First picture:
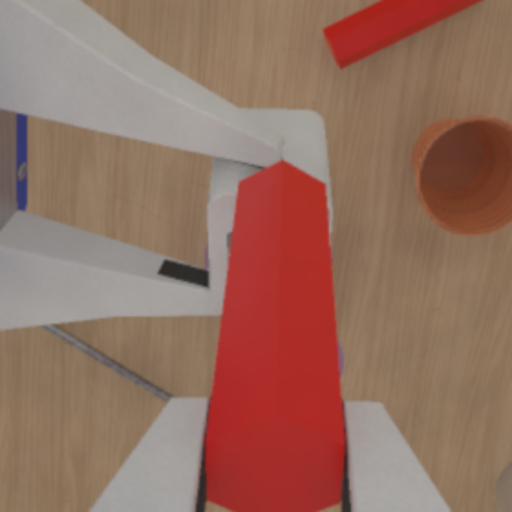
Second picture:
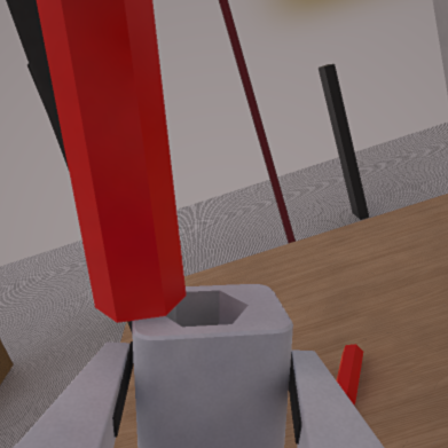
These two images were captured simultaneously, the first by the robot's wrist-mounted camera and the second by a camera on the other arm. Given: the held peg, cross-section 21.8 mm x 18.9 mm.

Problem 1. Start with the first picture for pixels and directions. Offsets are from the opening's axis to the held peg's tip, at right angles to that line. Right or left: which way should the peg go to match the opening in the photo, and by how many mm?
Left, 2.6 mm
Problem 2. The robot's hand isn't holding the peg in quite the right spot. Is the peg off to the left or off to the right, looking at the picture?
It's off to the right.
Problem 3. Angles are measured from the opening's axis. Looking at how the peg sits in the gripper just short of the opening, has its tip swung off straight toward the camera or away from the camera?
Its tip has swung 6° away from the camera.
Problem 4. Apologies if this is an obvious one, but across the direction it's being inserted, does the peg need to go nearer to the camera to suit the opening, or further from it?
further
